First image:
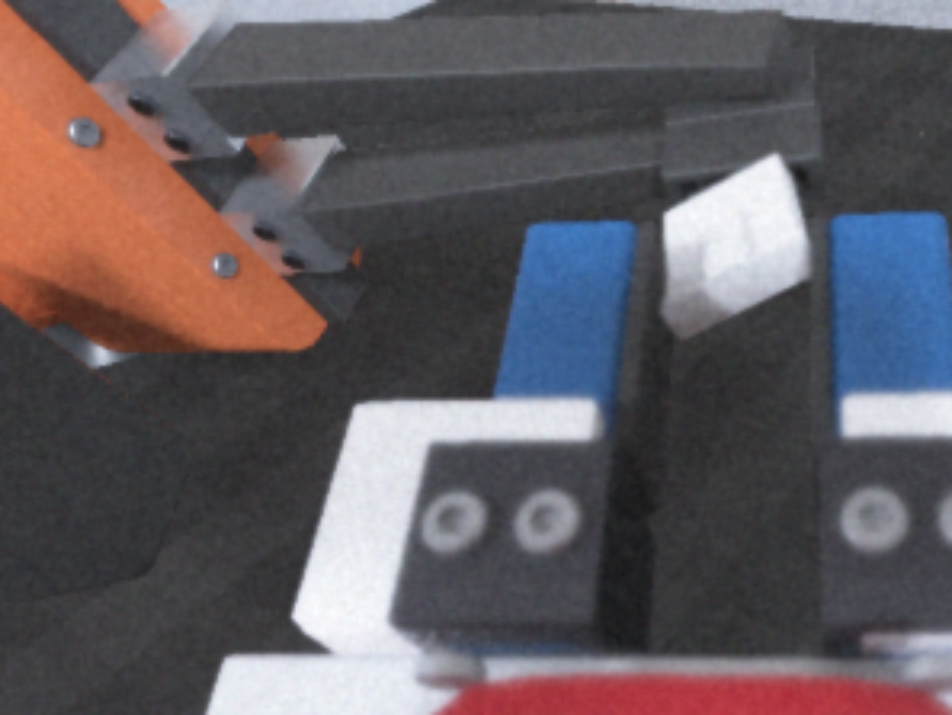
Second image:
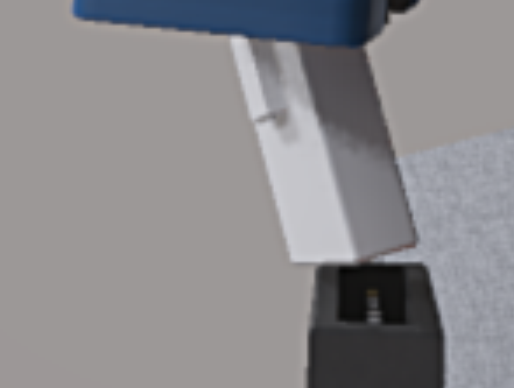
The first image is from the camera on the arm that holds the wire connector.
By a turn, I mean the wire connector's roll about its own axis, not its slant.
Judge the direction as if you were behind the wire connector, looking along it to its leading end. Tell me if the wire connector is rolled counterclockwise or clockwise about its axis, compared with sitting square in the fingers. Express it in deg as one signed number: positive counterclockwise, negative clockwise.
25
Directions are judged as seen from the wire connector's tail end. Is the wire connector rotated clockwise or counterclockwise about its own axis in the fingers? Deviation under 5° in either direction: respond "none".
Counterclockwise
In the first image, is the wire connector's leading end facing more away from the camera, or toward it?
Away
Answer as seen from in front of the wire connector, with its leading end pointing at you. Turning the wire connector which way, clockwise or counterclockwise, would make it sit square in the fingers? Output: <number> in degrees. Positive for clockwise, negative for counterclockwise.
-25
